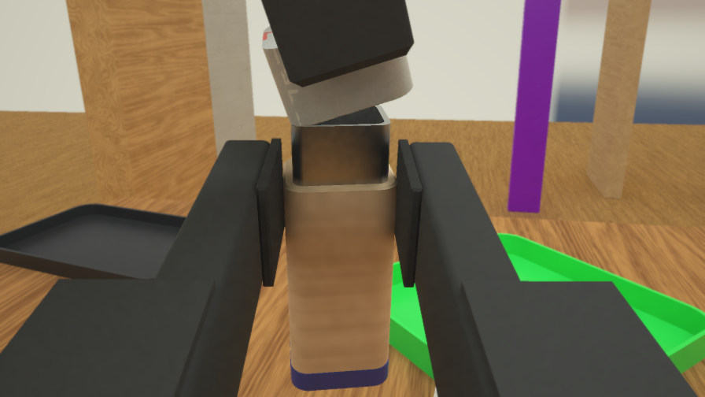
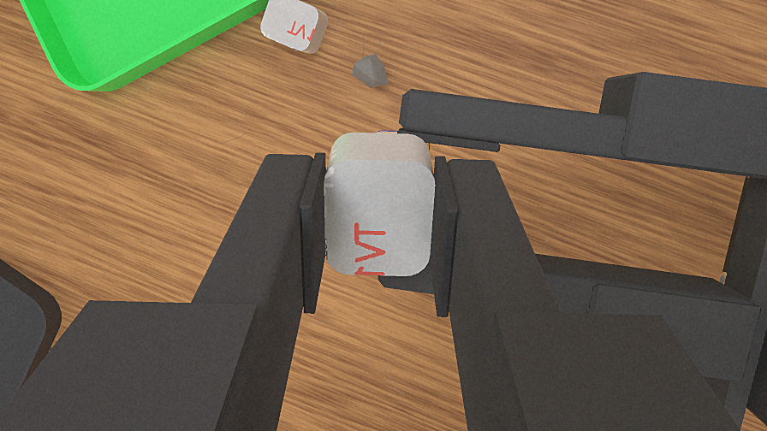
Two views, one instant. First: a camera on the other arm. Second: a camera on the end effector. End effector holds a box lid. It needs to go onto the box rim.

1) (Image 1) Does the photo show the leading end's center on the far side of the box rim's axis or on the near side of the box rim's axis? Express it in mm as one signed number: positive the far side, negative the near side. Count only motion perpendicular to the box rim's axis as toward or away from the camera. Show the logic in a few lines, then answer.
Leading end at (348, 94), box rim at (338, 114)
Gap along the axis ≈ 4.7 mm
Pushed straight on, it lands at (347, 114)
Its miss has a component of 0.3 px to the far side
Scale that way ≈ 1.24 px/mm
Offset = 0.3 / 1.24 = 0.2 mm
Final answer: 0.2

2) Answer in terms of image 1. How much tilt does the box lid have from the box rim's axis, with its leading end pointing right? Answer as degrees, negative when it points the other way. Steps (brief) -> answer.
Leading end at (348, 94)
10 mm back along its center line: (335, 51)
If it were straight, that would be at (348, 48)
The difference has a component of 13.0 px left
At about 4.63 px/mm, that's 13.0 / 4.63 = 2.8 mm
Its tail end leans asin(2.8 / 10) = 16° that way, so its leading end points right
Final answer: 16

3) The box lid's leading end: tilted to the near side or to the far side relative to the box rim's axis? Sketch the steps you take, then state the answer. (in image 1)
If it were straight, the box lid would be seen about 76° from end-on
It's seen about 70° from end-on
Its tail end leans 76 - 70 = 6° to the near side, so its leading end points to the far side
Final answer: far side

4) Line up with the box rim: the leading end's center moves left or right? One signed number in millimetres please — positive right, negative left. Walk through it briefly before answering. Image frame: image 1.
Leading end at (348, 94), box rim at (338, 114)
Gap along the axis ≈ 4.7 mm
Pushed straight on, it lands at (347, 114)
Its miss has a component of 9.2 px right
Scale that way ≈ 4.38 px/mm
Offset = 9.2 / 4.38 = 2.1 mm
Final answer: -2.1

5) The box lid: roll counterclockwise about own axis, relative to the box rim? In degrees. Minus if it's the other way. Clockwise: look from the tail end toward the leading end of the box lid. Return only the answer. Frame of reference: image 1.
0
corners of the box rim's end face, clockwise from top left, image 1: (289, 105), (380, 103), (392, 124), (290, 127)
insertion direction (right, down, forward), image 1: [-0.01, 0.91, 0.42]
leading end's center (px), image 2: (379, 187)
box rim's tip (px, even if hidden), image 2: (381, 193)
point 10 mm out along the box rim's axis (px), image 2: (377, 199)
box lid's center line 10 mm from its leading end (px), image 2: (378, 206)
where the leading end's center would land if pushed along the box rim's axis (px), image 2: (381, 185)

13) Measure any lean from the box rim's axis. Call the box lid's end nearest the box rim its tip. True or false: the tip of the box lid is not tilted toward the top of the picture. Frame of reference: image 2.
False

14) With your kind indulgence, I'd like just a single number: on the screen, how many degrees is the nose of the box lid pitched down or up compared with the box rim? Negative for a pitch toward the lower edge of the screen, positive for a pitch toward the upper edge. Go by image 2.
+17°
